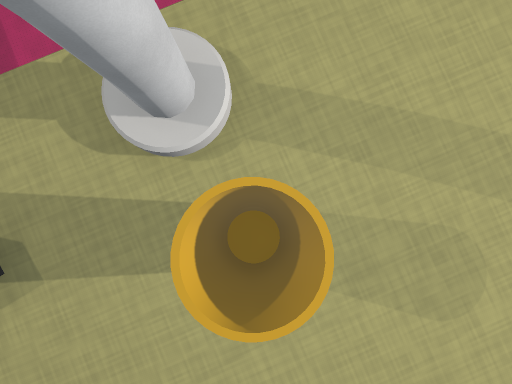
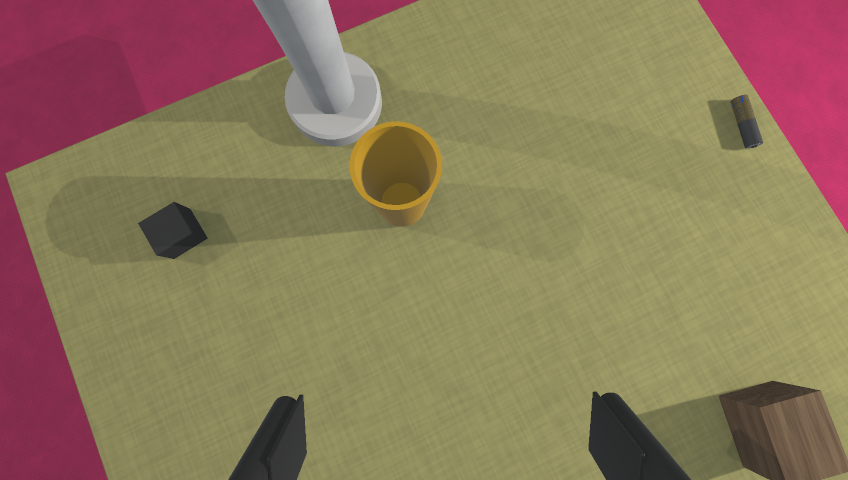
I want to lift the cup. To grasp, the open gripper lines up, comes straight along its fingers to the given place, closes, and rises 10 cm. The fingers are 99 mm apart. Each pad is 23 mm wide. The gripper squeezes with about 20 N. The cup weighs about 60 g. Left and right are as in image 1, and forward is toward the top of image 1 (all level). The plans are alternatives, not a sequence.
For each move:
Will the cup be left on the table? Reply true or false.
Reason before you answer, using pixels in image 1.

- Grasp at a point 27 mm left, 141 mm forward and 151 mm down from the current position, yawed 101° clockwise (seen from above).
Open fingertips: (216, 349) and (263, 144)
Their height above the table: 82 mm
Way in: clear.
The fingers overlap it by 32 mm from their tips.
Width at the pads: 62 mm
Once gripped, the pads press on it head-on.
Weight: about 60 g
Center of mass: (253, 243)
The pads can hold that.
Answer: false

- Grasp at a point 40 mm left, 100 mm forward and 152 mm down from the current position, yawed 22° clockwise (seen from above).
Open fingertips: (116, 290) and (309, 378)
Their height above the table: 81 mm
Way in: clear.
Between the pads: nothing. They close 3 mm to the side of it.
Answer: true

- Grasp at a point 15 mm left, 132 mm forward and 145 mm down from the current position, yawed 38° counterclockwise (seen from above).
Open fingertips: (176, 332) and (352, 201)
Their height above the table: 88 mm
Way in: clear.
The fingers overlap it by 25 mm from their tips.
Width at the pads: 62 mm
Once gripped, the pads press on it head-on.
Weight: about 60 g
Center of mass: (253, 243)
The pads can hold that.
Answer: false
